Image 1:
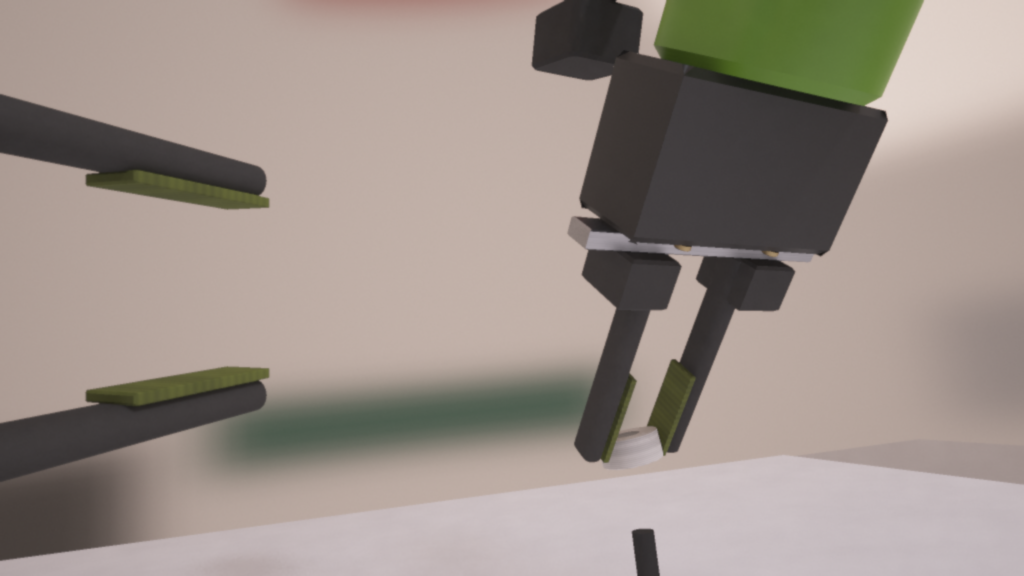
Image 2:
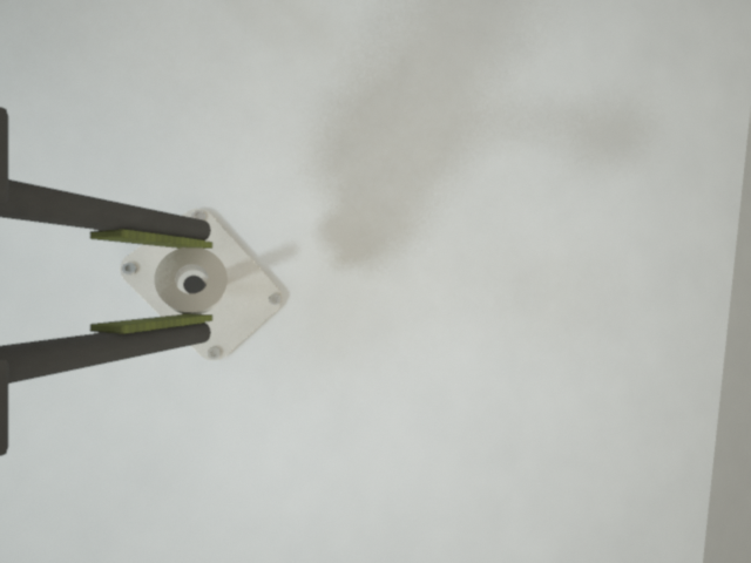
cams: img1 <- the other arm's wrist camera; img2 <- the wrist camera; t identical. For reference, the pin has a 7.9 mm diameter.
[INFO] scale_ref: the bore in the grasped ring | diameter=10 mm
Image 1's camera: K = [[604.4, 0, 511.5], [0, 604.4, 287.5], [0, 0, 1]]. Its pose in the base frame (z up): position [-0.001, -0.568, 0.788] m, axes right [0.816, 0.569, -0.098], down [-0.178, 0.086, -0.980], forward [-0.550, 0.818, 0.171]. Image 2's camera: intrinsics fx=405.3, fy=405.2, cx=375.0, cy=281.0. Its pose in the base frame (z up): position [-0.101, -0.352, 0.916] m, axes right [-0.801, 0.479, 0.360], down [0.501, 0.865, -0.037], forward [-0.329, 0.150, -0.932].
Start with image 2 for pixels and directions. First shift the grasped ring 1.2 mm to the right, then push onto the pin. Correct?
No. That move goes the wrong way. Swing the grasped ring's tail end 8.4° toward the bottom of the picture, pivoting on its leading end. Move the grasped ring 1.2 mm to the left. Then push it straight on.
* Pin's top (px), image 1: (642, 530)
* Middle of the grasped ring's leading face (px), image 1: (632, 461)
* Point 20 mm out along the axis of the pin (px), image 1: (635, 472)
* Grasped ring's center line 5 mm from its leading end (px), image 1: (629, 447)
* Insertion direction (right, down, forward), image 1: [0.10, 0.98, -0.17]
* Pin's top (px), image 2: (193, 284)
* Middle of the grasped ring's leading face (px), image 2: (193, 284)
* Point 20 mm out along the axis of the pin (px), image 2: (190, 283)
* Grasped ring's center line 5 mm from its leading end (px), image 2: (192, 281)
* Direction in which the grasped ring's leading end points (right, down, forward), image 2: [-0.35, 0.18, 0.92]
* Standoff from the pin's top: 23.8 mm
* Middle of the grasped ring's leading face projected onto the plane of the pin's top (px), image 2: (197, 286)
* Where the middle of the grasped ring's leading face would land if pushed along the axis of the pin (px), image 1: (641, 530)

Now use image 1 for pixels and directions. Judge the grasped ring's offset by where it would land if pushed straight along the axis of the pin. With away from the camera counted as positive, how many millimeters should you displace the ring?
-1.3 mm

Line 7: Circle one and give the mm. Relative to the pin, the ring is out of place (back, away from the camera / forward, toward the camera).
Back, away from the camera, 1.3 mm
